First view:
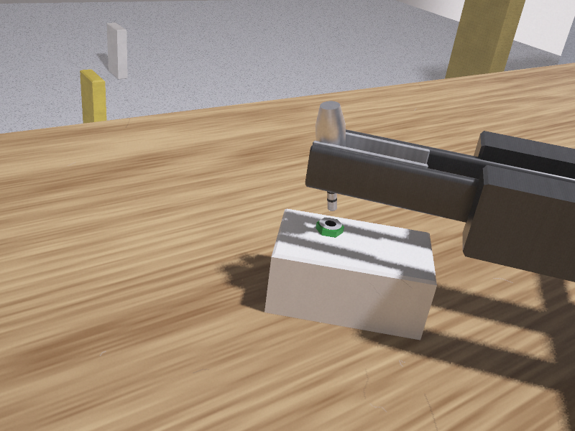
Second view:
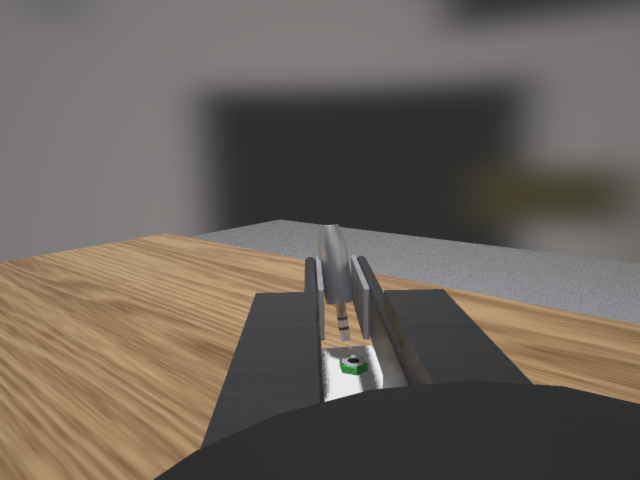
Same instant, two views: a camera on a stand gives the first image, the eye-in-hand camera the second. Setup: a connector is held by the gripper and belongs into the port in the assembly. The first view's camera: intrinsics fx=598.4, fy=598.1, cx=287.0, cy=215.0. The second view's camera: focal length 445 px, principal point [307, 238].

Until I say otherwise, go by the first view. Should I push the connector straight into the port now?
Not yet. Swing the connector's top 9 degrees right and 6 degrees away from the camera, pivoting on its tip. Move the connector 2.7 mm away from the camera. Then slide it straight in.
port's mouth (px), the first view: [330, 223]
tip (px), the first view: [332, 209]
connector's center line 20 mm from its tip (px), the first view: [331, 161]
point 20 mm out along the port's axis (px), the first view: [339, 175]
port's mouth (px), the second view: [353, 360]
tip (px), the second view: [345, 340]
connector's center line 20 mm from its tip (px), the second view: [337, 284]
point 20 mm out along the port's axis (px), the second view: [353, 306]
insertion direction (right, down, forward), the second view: [0.02, 0.98, 0.20]
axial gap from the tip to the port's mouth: 7.6 mm
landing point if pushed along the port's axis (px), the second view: [345, 360]
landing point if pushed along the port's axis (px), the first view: [329, 227]
